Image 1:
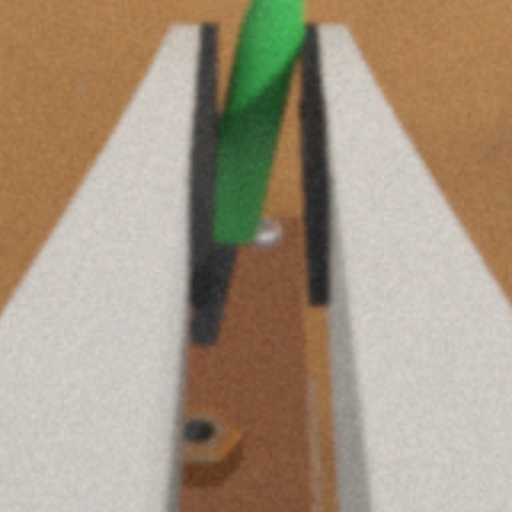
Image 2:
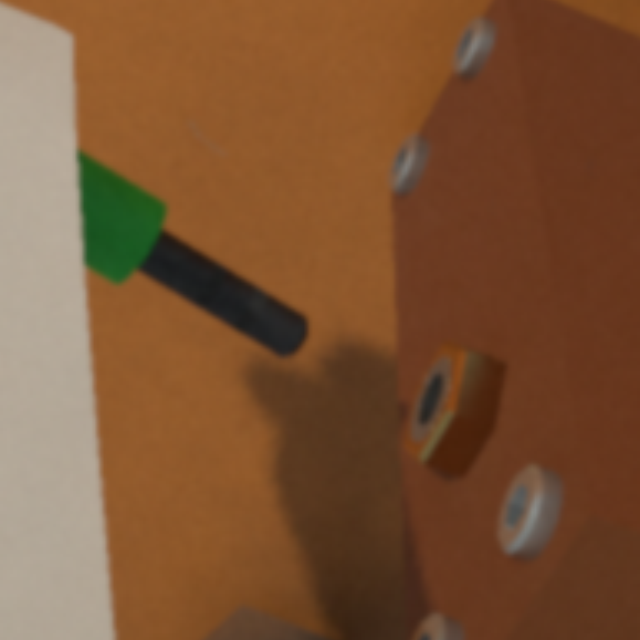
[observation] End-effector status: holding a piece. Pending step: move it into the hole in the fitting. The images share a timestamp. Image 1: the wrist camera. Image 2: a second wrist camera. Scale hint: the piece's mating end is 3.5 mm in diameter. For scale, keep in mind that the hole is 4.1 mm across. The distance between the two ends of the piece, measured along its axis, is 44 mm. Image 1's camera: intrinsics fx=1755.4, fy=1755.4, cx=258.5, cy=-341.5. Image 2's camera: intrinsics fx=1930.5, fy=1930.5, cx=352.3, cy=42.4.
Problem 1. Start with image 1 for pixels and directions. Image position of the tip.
x=201, y=340
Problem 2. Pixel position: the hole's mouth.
x=196, y=431
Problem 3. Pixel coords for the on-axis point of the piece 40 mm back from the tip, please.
x=277, y=3
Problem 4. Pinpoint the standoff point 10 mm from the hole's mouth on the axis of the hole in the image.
x=195, y=350
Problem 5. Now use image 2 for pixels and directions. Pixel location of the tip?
x=299, y=340
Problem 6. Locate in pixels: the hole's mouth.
x=431, y=399
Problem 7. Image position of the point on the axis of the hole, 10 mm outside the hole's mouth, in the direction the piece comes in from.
x=309, y=352
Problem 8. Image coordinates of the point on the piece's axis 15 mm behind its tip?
x=128, y=236
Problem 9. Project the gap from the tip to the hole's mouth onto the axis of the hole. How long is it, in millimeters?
11 mm
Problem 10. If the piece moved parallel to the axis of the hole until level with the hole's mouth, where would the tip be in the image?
x=435, y=391
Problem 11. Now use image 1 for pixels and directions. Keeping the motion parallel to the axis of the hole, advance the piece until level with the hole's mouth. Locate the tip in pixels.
x=202, y=430
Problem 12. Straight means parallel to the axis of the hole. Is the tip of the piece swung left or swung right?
It's swung left.
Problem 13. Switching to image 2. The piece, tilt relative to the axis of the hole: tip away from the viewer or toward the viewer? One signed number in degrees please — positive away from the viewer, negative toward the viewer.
6.4
